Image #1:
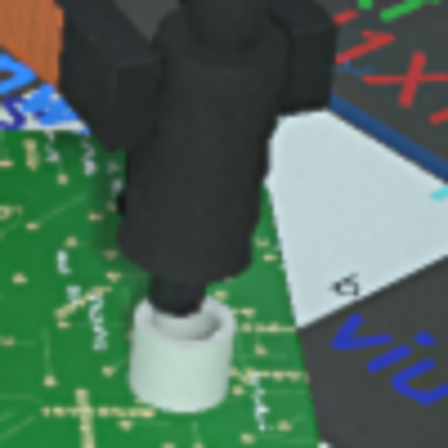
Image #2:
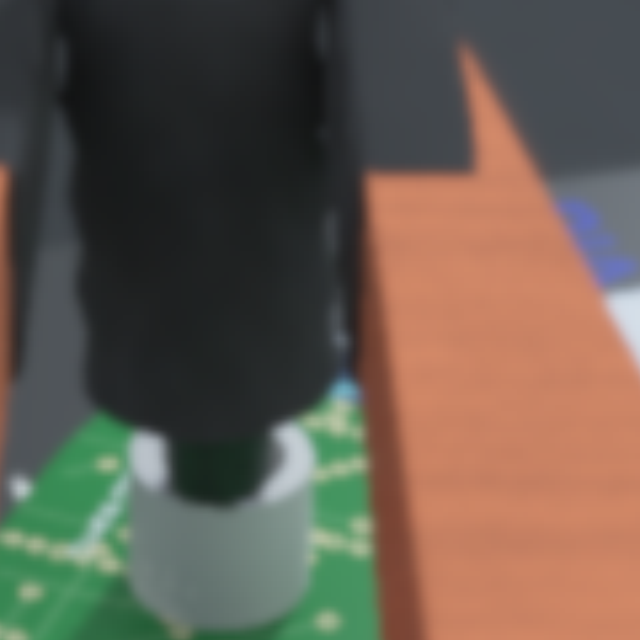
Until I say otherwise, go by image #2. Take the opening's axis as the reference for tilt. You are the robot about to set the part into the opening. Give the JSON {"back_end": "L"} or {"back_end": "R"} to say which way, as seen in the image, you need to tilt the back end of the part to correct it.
{"back_end": "R"}
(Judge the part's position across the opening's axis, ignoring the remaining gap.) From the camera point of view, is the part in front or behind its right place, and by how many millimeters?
In front, 3.0 mm
